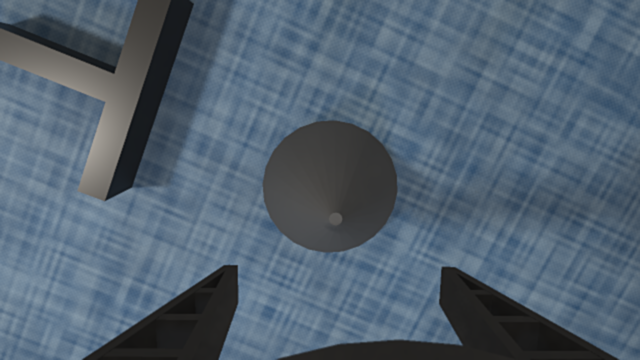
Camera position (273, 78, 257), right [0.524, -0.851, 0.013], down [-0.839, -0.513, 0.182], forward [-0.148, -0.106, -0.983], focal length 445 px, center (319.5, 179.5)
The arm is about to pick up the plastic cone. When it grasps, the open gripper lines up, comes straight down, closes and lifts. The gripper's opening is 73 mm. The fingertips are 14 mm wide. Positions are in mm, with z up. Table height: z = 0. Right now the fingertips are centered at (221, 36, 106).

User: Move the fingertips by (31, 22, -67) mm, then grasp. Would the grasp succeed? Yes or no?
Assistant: No

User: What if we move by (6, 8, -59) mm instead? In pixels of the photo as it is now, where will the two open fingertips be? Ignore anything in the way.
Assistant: (249, 217) and (399, 218)

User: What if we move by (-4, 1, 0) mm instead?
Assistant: (230, 291) and (431, 292)

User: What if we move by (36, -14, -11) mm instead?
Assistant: (324, 212) and (517, 214)

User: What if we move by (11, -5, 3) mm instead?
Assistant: (265, 269) and (472, 271)

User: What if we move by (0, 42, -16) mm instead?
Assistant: (150, 213) and (339, 215)

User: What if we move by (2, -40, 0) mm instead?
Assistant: (335, 332) and (532, 333)

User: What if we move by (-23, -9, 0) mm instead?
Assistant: (228, 345) and (425, 347)
